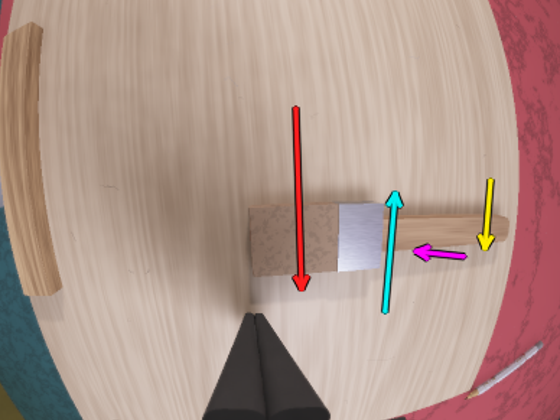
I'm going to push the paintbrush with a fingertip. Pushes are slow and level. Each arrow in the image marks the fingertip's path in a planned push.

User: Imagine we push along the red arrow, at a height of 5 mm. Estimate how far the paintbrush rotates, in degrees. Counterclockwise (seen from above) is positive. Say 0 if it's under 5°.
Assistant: 28

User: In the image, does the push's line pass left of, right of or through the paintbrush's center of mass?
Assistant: Left of it

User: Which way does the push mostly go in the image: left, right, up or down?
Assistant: down
